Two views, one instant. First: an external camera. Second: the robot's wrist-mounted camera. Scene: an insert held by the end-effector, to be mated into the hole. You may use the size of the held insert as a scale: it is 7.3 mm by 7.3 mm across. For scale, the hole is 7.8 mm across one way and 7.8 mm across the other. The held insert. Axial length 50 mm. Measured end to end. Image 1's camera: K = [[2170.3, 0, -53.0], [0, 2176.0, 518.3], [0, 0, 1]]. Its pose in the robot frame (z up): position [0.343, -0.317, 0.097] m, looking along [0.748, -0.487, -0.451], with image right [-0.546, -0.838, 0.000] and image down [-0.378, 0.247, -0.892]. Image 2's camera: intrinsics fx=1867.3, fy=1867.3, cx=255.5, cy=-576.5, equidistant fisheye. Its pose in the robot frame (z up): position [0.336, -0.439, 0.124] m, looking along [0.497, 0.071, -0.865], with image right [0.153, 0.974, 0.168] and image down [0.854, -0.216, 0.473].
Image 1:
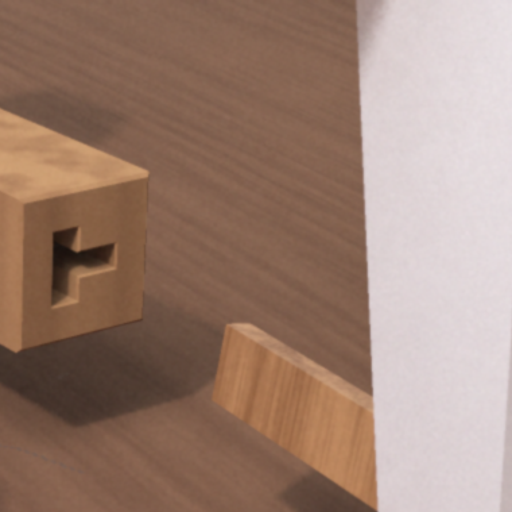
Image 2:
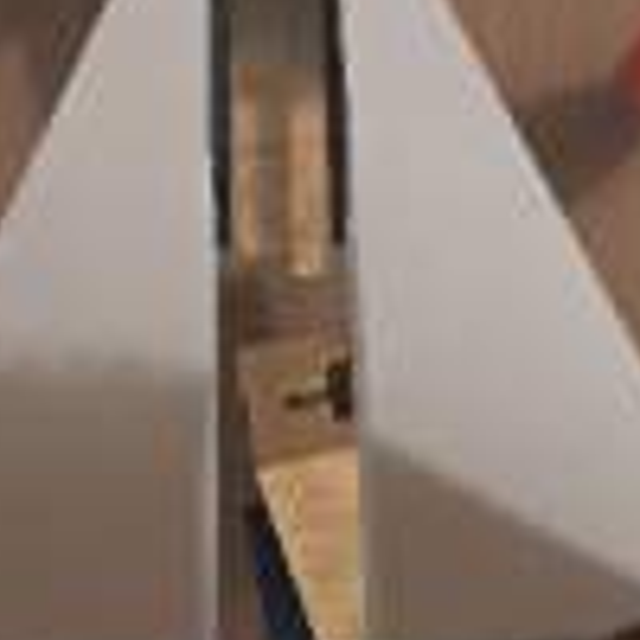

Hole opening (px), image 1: (84, 263)
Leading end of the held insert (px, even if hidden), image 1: (249, 359)
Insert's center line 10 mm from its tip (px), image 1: (310, 397)
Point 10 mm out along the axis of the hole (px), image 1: (145, 292)
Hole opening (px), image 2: (319, 392)
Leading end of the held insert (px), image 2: (281, 247)
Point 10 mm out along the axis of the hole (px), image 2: (306, 344)
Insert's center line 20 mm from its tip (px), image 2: (278, 116)
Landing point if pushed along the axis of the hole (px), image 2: (316, 380)
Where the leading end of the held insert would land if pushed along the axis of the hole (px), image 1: (84, 277)
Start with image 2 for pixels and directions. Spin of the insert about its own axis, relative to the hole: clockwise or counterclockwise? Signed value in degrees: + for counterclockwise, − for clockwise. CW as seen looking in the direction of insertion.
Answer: -9
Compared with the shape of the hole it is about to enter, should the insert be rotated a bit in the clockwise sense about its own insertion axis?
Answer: No
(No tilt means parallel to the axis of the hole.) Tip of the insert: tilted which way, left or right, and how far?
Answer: 7° to the left
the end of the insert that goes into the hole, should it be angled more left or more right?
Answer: right
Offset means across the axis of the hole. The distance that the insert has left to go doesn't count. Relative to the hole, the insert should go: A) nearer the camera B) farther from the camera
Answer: A
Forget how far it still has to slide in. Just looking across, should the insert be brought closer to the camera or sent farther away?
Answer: closer
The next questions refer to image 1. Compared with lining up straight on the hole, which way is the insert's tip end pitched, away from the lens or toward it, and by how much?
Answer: Away from the lens, 7°
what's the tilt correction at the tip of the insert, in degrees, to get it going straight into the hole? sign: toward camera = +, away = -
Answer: +7°
